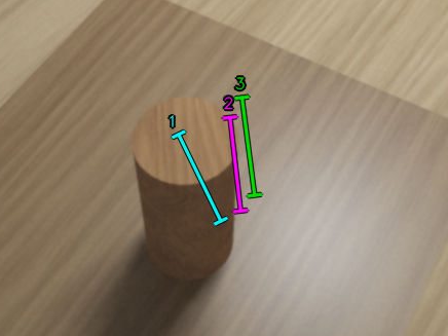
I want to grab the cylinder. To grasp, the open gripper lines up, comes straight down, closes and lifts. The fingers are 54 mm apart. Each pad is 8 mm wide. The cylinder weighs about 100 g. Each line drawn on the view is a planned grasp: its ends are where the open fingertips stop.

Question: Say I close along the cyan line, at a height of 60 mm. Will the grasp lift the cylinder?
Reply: Yes
